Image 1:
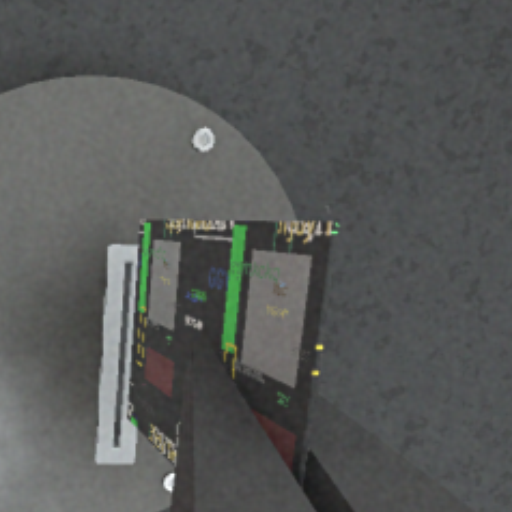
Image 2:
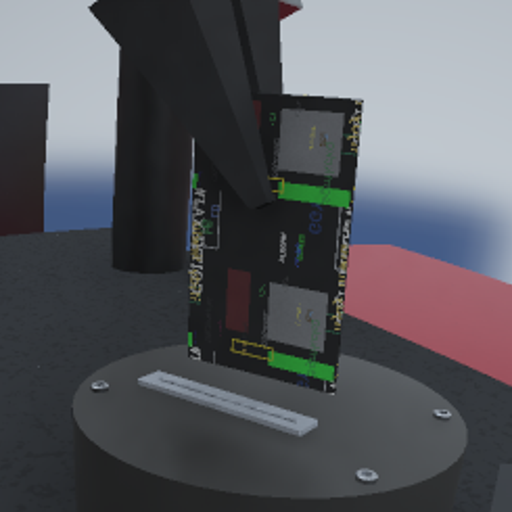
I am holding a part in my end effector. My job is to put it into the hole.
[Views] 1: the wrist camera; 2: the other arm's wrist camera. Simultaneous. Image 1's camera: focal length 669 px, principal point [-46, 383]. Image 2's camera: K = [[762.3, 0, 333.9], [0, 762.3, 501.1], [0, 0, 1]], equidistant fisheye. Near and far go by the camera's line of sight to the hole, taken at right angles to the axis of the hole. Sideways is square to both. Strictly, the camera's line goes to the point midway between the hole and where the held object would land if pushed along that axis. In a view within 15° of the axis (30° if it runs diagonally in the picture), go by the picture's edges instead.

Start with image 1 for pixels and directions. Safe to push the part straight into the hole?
Not yet. Tilt the part's rear end 2° to the near side, pivoting on its tip. Shift the part 10.2 mm toward the bottom of the picture and 6.4 mm to the far side. Then slide it straight in.
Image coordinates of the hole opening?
[122, 358]
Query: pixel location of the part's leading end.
[134, 322]
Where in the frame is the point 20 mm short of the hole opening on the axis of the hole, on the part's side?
[141, 372]
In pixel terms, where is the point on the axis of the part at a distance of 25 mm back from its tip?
[166, 338]
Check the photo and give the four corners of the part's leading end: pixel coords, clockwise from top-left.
[139, 224], [142, 224], [130, 413], [127, 413]
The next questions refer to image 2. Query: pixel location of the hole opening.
[223, 398]
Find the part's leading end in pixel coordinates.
[257, 374]
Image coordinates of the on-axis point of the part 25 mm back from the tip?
[261, 297]
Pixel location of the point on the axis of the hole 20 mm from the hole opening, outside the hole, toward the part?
[227, 339]
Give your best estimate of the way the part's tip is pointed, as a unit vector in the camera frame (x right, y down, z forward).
[-0.08, 0.87, 0.49]
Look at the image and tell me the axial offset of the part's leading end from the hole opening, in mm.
11.2 mm
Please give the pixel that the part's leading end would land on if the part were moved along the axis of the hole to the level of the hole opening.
[255, 407]
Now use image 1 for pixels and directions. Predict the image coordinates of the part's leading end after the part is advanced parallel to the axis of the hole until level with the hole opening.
[124, 317]
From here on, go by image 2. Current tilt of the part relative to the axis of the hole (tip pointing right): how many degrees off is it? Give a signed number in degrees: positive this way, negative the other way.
2
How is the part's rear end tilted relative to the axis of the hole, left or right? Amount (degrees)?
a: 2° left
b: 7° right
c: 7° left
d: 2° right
a
